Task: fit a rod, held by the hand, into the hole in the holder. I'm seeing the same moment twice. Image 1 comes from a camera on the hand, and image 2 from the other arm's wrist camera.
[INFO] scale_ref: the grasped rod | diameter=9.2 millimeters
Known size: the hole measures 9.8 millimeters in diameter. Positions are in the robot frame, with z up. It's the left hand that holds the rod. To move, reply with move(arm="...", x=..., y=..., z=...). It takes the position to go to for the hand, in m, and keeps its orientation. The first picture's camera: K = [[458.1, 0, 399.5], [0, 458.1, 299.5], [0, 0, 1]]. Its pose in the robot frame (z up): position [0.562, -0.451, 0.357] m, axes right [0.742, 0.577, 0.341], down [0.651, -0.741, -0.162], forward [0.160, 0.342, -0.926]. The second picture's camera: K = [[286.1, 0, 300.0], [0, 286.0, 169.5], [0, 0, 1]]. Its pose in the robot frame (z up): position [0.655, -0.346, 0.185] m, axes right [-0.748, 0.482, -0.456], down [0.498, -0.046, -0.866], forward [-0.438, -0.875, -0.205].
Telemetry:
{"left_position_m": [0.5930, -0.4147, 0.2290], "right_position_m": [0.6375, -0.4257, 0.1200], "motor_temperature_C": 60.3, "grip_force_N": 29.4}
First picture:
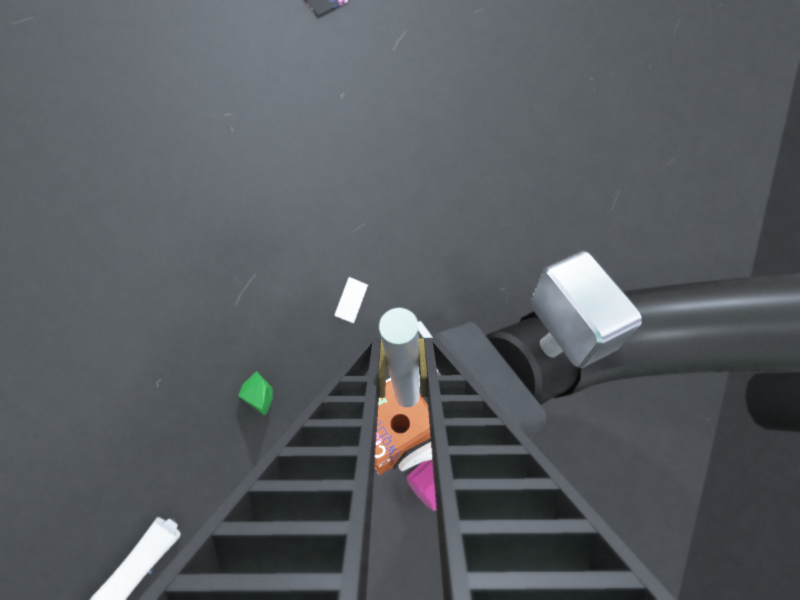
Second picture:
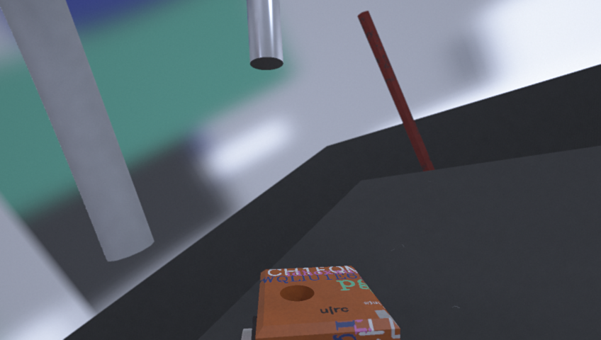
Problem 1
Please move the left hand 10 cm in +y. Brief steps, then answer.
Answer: Now at [0.5930, -0.4147, 0.2290]
Move by [0.0000, 0.1000, 0.0000]
x: 0.5930 + 0.0000 = 0.5930
y: -0.4147 + 0.1000 = -0.3147
z: 0.2290 + 0.0000 = 0.2290
So: move(arm="left", x=0.5930, y=-0.3147, z=0.2290)
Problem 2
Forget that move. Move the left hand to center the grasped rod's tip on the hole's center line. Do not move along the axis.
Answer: move(arm="left", x=0.5872, y=-0.4103, z=0.2254)
